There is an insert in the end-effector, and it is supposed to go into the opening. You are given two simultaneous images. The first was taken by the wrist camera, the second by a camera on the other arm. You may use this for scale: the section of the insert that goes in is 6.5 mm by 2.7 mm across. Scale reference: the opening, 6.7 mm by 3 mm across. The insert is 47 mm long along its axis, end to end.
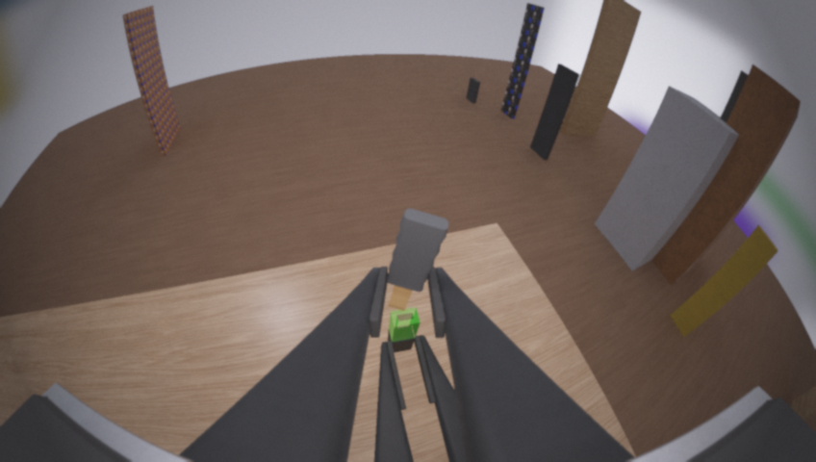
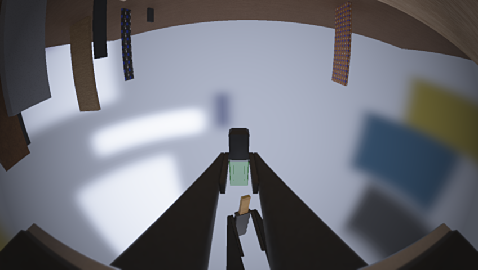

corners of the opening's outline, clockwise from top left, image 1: [396, 315], [412, 312], [414, 318], [398, 321]
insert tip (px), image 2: [245, 196]
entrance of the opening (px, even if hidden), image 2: [239, 181]
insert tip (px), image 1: [396, 306]

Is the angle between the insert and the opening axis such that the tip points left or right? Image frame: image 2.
right

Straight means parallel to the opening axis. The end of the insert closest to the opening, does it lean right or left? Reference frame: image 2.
It leans right.
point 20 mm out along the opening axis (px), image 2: [239, 203]

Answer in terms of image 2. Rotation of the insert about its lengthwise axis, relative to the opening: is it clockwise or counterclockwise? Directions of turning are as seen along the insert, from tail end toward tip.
clockwise

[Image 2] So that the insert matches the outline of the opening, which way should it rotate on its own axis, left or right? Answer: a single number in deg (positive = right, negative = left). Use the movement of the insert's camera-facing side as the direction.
-25.6
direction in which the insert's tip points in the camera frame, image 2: [0.10, -0.91, -0.41]
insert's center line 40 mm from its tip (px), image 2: [239, 229]
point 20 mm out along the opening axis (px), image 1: [410, 293]

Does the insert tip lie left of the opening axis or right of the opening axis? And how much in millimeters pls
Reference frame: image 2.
right, 5 mm

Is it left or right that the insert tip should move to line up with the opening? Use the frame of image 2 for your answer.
left

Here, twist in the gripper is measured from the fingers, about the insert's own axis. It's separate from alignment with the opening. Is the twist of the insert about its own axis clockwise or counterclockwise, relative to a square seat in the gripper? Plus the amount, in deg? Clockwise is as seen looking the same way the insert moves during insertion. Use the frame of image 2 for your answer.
clockwise, 11.7°
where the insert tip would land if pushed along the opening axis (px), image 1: [394, 320]
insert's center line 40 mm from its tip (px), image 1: [420, 236]
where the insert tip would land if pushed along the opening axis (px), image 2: [246, 182]
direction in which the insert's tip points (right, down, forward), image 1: [-0.20, 0.68, 0.71]
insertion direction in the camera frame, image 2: [0.00, -0.91, -0.41]
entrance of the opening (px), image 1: [405, 316]

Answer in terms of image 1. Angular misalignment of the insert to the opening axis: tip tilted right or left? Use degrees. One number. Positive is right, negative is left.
-5.3

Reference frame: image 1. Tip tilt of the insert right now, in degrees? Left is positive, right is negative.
+5.3°

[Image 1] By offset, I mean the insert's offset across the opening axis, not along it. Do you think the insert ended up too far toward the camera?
Yes

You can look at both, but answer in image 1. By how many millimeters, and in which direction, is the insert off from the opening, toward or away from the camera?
2 mm toward the camera
